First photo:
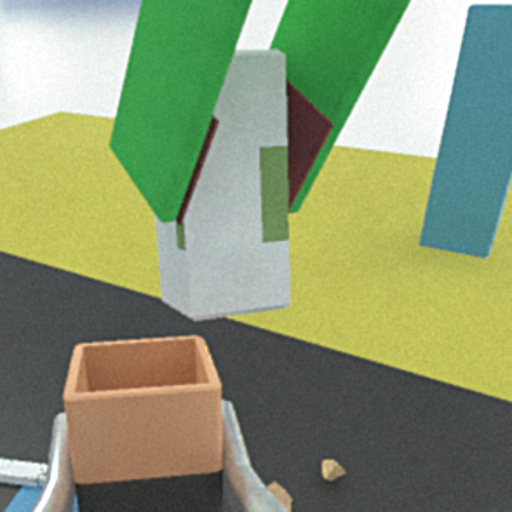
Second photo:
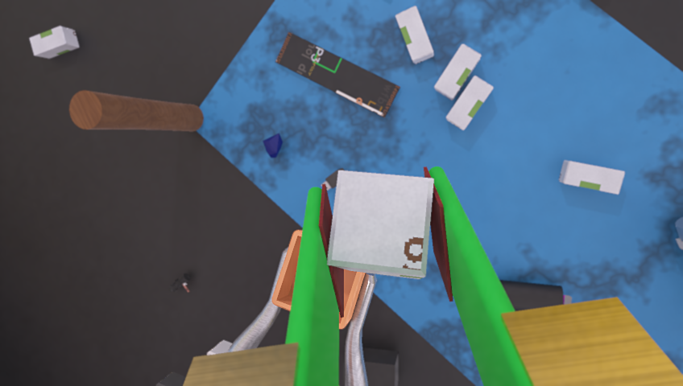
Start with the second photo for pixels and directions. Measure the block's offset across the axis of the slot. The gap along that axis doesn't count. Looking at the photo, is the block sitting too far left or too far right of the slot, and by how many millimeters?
Too far right, 20.0 mm
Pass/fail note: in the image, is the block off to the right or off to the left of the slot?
Off to the right
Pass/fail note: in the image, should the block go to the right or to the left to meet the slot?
To the left
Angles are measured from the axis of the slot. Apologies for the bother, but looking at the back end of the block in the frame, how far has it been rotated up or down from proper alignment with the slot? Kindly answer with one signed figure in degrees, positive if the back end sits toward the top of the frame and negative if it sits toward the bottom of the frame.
+6°
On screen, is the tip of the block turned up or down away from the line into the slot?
down
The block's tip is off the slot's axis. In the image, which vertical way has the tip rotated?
Down
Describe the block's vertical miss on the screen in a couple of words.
Too far up
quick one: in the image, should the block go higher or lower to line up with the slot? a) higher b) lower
b
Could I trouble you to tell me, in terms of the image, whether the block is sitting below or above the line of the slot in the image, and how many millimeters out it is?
Above, 10.5 mm
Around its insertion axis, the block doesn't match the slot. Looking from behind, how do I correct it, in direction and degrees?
Clockwise by 12°
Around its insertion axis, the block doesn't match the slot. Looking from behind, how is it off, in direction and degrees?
Counter-clockwise by 12°
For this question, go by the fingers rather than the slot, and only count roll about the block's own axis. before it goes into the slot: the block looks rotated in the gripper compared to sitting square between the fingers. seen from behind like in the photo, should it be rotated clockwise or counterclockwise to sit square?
counterclockwise
